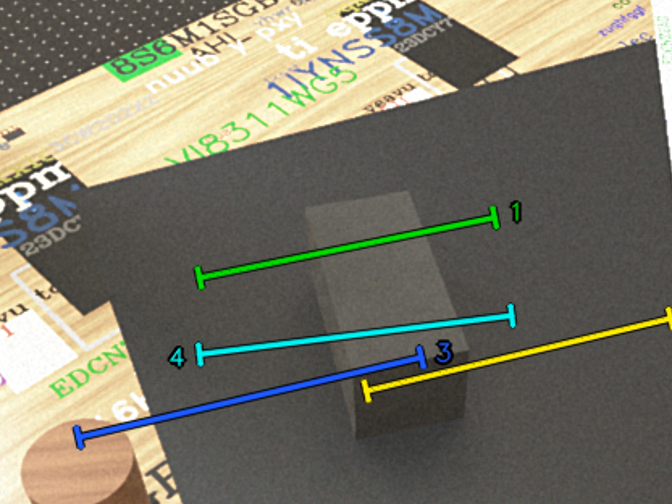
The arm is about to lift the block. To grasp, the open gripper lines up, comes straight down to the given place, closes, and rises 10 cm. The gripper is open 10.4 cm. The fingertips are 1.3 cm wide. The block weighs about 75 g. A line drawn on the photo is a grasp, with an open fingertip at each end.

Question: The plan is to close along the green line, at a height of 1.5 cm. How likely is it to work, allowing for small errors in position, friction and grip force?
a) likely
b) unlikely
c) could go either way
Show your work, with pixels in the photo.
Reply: Open fingertips: [199, 277] and [494, 217]
Way in: clear.
The fingers overlap it by 1.9 cm from their tips.
Width at the pads: 3.4 cm
Once gripped, the pads press on it head-on.
Weight: about 75 g
Center of mass: [383, 310], 3.4 cm horizontally from the middle of where it's gripped
The pads can hold that.
Answer: a
